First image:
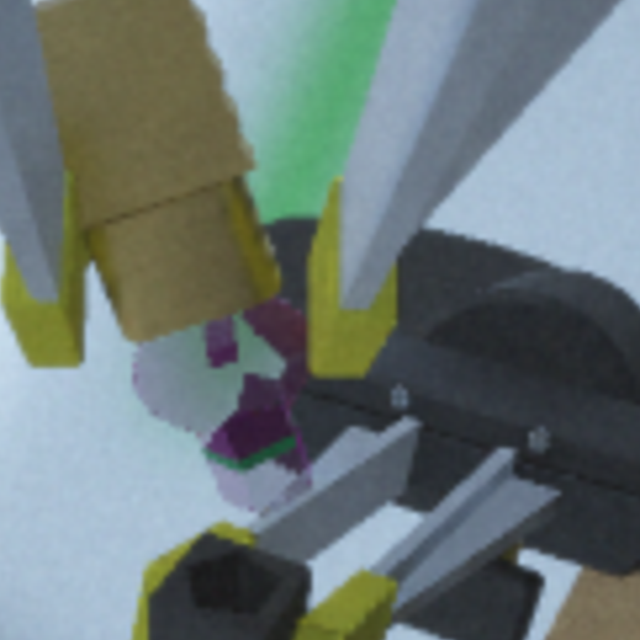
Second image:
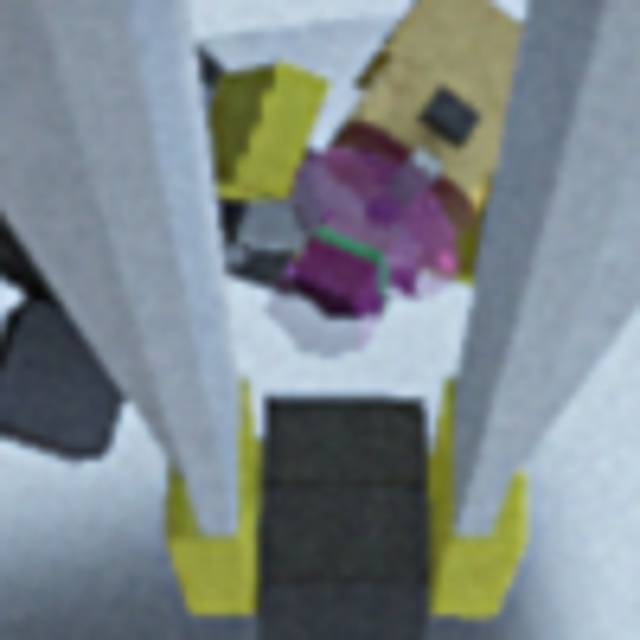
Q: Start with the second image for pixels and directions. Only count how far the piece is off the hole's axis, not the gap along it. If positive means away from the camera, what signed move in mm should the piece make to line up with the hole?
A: +3.6 mm
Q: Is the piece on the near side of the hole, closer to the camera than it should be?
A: Yes
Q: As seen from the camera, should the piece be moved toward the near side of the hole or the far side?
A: far
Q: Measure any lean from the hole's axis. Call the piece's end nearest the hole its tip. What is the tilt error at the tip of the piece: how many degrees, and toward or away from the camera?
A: 5° toward the camera
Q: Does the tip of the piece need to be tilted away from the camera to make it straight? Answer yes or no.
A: yes
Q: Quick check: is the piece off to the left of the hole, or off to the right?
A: It's off to the left.
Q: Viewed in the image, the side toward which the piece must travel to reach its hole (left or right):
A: Right
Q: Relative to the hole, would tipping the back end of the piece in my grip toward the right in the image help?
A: No
